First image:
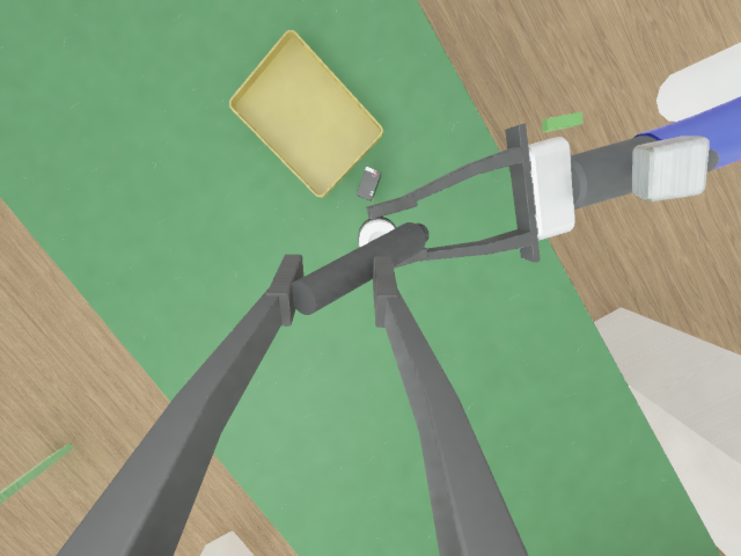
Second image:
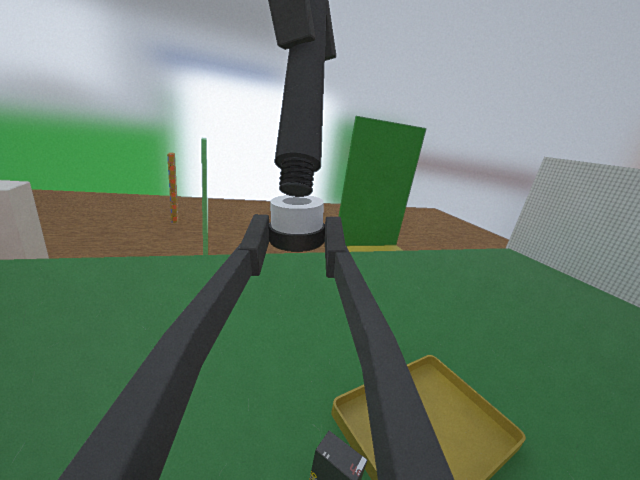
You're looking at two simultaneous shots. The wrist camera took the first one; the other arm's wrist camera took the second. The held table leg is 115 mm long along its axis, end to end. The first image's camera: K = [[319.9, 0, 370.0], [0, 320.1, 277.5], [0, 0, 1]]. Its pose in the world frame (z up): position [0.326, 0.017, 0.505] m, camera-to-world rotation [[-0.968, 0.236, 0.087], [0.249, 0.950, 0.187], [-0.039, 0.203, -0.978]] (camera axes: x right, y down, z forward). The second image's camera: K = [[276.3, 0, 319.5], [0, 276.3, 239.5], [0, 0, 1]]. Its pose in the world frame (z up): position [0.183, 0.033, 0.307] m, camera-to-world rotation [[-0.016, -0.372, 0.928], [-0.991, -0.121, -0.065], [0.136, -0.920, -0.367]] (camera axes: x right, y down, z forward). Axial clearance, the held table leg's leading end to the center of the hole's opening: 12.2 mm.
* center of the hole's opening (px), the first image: (379, 242)
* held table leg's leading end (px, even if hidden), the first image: (419, 233)
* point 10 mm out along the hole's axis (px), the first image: (379, 244)
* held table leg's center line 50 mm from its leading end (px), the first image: (381, 254)
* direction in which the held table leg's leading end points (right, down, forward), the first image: [0.54, -0.34, 0.77]
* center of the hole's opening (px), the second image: (297, 200)
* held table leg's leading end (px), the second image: (295, 191)
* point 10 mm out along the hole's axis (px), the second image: (297, 183)
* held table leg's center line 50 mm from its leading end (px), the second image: (303, 93)
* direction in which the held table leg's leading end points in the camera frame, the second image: [-0.06, 0.98, -0.19]
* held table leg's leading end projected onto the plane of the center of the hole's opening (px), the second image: (295, 217)
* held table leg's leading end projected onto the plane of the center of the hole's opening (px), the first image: (416, 231)
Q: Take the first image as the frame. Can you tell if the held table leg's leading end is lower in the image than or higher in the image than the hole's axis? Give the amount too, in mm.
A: higher, 8.0 mm
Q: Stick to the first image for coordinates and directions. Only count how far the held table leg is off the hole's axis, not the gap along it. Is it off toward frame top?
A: Yes
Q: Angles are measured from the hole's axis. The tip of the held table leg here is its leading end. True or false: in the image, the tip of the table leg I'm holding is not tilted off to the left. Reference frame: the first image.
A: True
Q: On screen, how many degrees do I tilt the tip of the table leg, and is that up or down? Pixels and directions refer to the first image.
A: 6°, down
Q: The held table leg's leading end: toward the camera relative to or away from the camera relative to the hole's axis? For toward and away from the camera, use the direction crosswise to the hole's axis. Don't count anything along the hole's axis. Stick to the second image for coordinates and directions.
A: toward
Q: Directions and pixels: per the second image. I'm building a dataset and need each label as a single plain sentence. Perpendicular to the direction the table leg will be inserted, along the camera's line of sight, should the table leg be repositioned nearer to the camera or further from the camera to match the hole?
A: It should be repositioned further from the camera.
